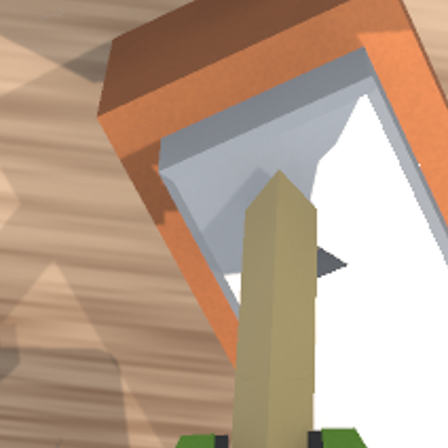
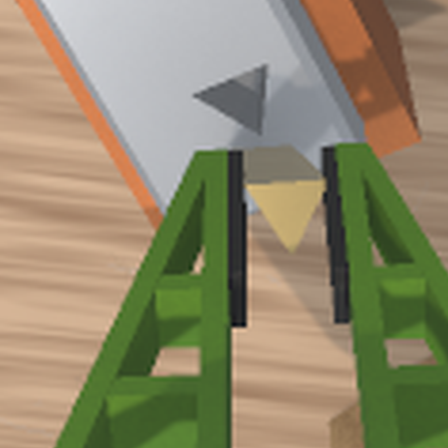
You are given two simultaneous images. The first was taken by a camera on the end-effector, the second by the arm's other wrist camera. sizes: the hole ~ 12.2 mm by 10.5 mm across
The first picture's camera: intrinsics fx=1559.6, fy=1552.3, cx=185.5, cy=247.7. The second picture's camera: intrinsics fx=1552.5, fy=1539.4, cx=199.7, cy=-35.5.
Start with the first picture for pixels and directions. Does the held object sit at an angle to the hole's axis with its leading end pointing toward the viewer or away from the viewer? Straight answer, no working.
Toward

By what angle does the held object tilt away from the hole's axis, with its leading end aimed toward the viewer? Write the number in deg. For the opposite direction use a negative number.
26.4

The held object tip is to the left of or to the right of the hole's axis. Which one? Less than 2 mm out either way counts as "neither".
neither

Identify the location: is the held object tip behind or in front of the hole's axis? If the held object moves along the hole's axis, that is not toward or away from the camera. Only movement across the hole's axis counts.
In front

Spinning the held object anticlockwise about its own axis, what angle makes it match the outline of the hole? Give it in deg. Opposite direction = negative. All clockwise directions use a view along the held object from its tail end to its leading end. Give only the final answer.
22.3

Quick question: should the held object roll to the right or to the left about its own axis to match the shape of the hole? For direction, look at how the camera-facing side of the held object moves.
Left

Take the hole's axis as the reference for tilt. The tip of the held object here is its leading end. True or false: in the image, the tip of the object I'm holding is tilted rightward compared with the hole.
True

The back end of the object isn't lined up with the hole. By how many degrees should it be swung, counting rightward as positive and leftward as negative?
+6.1°

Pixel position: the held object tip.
(280, 196)

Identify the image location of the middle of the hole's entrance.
(298, 261)

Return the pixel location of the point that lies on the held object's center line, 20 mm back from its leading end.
(275, 318)

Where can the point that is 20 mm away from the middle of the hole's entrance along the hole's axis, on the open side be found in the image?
(306, 329)

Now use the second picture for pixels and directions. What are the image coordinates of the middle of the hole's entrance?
(240, 98)

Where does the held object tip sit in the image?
(258, 167)

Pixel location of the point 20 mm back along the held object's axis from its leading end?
(269, 181)

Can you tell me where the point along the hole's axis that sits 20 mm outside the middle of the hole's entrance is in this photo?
(240, 173)

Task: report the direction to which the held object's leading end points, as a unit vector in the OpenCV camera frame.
[-0.04, 0.03, 1.00]

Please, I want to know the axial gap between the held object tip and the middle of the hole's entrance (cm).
0.18

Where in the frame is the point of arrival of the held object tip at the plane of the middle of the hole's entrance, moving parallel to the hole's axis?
(258, 160)

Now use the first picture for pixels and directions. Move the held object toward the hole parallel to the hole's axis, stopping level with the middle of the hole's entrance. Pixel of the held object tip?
(280, 191)

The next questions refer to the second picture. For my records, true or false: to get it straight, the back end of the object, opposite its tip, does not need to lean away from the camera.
False

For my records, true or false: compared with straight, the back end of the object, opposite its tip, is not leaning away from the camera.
True

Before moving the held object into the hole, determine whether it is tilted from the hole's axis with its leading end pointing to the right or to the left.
Left

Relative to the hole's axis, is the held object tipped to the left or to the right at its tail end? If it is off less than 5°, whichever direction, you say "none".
none
